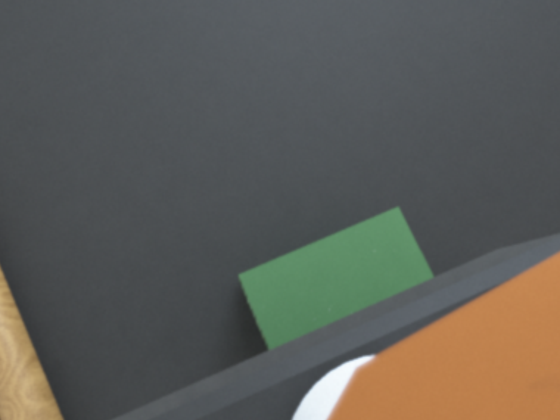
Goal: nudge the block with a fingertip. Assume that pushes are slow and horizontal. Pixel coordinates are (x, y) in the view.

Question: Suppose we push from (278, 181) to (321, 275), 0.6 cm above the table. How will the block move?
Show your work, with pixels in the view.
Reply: In the view, it goes mostly down.
The center of mass is at (330, 285). Projected to the push's height, it's at (325, 287).
The push's line passes through the center of mass.
Pushing down, through the center of mass, slides it with almost no turn.
Answer: It slides along with almost no turn.
